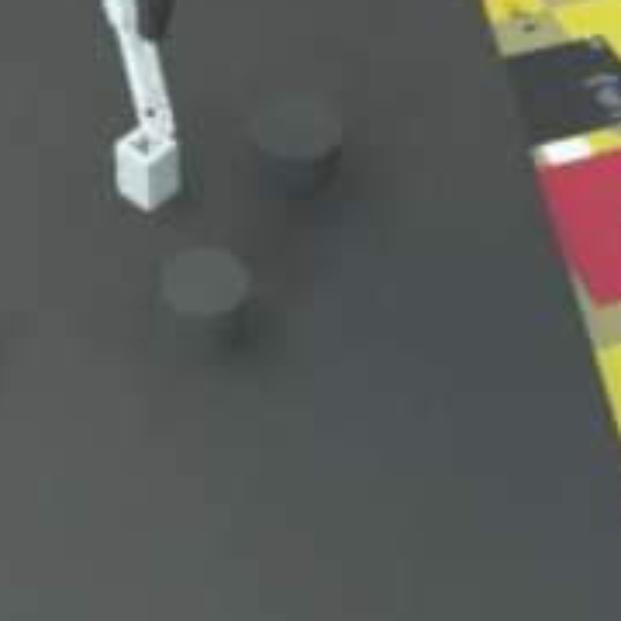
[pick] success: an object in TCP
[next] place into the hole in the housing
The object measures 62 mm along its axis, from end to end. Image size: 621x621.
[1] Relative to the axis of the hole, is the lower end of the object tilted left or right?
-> right
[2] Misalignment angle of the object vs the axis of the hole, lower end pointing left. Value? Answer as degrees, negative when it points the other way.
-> -9
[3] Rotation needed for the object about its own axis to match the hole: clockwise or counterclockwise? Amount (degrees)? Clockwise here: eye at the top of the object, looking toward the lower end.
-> Can't tell exactly from this view: probably between 7° clockwise and 46° counterclockwise. I'd look again from closer, or from another side.
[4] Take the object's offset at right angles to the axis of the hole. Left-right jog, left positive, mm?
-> 4.5 mm
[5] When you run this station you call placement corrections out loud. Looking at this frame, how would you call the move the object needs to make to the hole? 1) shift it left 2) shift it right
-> 1
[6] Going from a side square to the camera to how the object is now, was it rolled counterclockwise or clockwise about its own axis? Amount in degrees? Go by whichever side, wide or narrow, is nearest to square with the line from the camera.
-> Hard to tell from this view: probably between 3° clockwise and 49° counterclockwise. I'd look again from closer, or from another side.
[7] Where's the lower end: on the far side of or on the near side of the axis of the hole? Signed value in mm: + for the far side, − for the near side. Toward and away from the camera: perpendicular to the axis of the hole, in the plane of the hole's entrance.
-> -8.4
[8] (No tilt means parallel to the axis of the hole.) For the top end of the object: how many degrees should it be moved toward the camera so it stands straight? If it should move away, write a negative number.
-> +10°
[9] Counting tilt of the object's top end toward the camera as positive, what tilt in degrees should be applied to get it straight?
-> 10°
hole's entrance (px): (146, 143)
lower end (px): (159, 132)
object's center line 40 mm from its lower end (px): (133, 28)
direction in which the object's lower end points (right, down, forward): [0.19, 0.87, 0.45]
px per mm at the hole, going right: 3.0
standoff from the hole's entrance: 12.2 mm
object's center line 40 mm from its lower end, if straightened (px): (154, 38)
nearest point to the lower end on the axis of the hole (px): (144, 116)
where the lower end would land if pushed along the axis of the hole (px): (160, 159)
